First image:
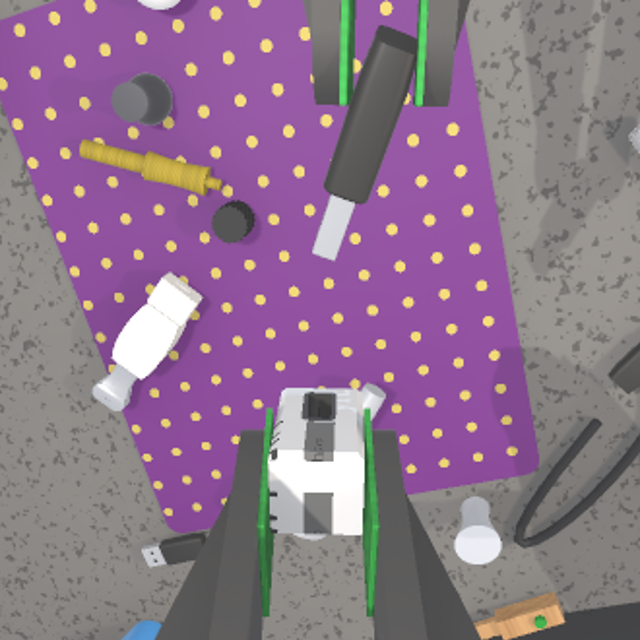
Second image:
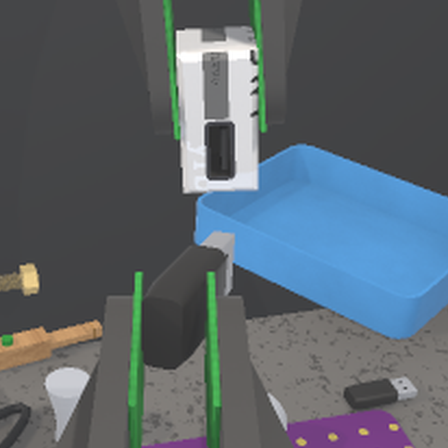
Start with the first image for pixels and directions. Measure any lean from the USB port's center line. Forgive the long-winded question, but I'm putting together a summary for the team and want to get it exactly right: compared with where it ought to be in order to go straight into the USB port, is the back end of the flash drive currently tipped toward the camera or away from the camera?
Toward

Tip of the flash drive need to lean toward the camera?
Yes

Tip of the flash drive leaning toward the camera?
No

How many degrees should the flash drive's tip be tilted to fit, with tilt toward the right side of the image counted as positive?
17°

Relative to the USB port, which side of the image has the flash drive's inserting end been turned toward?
Left

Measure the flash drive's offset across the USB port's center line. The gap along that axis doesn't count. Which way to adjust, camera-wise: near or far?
Near.

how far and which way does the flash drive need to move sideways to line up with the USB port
1 mm left

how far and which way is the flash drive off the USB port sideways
1 mm right

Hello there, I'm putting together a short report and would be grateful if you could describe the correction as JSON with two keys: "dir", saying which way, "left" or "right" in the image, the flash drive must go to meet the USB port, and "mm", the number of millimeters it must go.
{"dir": "left", "mm": 1}
